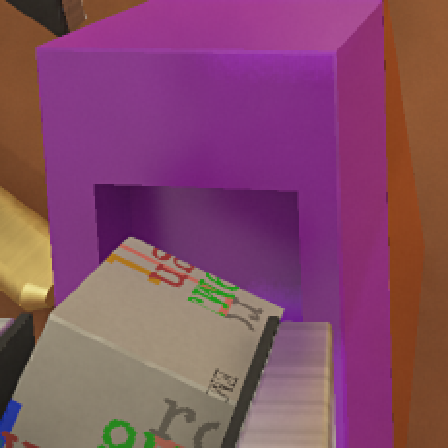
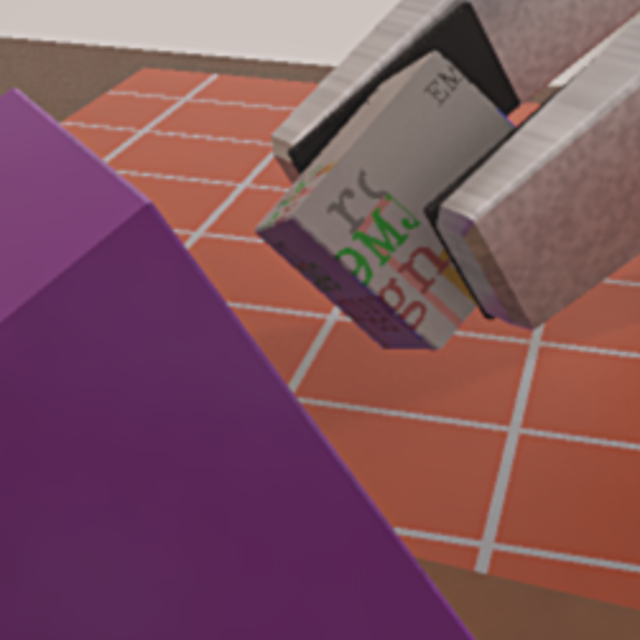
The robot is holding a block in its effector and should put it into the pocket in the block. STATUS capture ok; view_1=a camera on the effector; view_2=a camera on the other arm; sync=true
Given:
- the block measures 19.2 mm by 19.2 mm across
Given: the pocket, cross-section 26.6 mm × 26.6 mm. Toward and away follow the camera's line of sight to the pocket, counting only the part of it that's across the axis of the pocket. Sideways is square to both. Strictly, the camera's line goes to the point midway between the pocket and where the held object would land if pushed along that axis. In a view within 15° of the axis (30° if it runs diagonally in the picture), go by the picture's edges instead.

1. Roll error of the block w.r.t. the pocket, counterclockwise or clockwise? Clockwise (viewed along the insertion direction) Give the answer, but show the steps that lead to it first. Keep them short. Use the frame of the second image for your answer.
Across its leading end, its midline runs from (269, 224) to (409, 351)
Matched to the pocket, that would run from (285, 227) to (391, 345)
So it's rolled about 26° clockwise
Answer: clockwise
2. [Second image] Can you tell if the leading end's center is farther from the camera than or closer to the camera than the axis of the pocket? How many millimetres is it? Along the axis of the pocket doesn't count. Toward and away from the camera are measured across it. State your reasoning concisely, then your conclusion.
The second image: leading end at (340, 288), pocket at (249, 368)
The first image: leading end at (172, 347), pocket at (199, 287)
Let g be the gap along the axis, d the offset away from the second image's camera, and s the offset downward in the second image
s ≈ -0.3 mm
In the second image it looks 12.2 mm out along the axis: 1.0 g - 0.07 d = 12.2
In the first image it looks 1.6 mm across the axis (right is positive): 1.0 d + 0.06 s = 1.6
Solving: g = 12.3 mm, d = 1.6 mm
Answer: farther, 1.6 mm
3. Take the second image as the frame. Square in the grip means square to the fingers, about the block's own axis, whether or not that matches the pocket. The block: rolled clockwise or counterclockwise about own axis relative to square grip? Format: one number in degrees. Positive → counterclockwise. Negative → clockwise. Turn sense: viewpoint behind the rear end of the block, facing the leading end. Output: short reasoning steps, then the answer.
Across its leading end, its midline runs from (269, 224) to (409, 351)
Square in the fingers, that would run from (285, 227) to (391, 345)
So it's rolled about 26° clockwise
Answer: -26
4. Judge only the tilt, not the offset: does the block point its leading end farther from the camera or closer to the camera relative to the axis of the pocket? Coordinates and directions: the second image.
closer
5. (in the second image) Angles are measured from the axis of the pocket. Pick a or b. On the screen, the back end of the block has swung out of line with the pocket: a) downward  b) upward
b
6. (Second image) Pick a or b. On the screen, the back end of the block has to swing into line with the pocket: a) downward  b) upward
a
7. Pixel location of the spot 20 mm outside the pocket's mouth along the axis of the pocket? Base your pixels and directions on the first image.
(129, 383)
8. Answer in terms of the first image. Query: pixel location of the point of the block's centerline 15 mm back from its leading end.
(127, 419)
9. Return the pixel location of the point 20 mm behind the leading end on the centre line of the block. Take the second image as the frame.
(465, 142)
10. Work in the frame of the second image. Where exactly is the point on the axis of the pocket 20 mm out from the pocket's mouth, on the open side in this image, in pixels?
(402, 240)
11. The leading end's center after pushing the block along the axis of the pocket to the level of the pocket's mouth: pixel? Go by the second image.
(246, 366)
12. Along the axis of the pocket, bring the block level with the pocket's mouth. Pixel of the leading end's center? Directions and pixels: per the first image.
(210, 292)
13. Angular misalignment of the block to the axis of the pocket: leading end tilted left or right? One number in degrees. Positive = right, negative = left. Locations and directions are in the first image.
-1
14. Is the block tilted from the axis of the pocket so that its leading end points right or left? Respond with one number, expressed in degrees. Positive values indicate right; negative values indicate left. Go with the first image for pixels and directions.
-1
